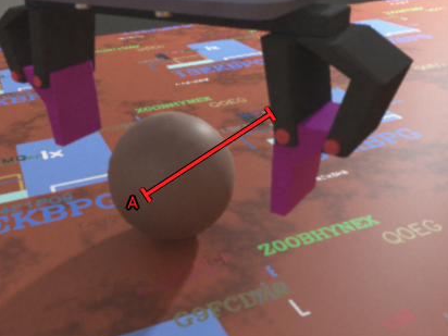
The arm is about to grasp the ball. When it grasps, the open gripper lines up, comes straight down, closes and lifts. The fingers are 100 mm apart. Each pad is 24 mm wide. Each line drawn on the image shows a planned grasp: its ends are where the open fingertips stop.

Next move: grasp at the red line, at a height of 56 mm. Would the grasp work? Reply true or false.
false
